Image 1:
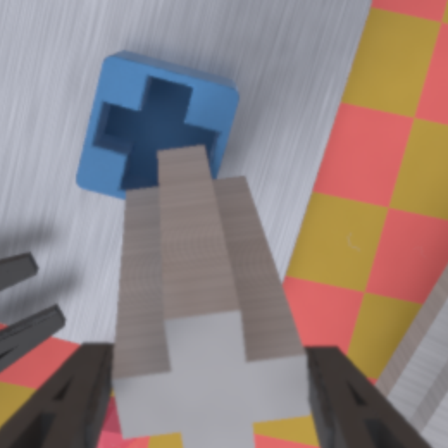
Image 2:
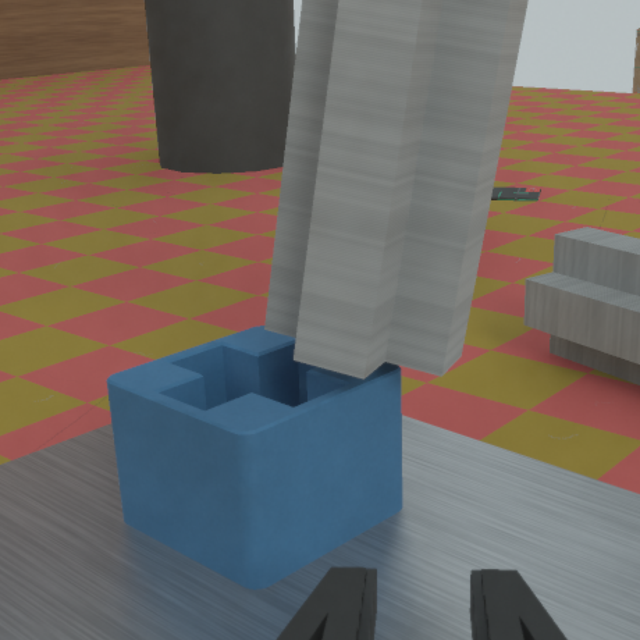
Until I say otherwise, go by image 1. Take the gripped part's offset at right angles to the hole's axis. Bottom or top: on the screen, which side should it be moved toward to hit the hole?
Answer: top
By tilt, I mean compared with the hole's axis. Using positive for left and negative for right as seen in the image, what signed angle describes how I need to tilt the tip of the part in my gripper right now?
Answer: -5°
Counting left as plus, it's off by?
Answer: -8.6 mm
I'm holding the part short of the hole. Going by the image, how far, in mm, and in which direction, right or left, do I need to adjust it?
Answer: 8.6 mm, left
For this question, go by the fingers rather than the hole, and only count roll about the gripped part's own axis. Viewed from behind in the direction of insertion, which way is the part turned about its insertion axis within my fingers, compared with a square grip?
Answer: Anticlockwise
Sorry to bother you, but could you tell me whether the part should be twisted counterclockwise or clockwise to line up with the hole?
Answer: Clockwise
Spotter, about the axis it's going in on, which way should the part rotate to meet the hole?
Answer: Clockwise
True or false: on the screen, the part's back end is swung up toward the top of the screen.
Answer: False
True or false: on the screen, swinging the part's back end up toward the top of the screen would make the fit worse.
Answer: False
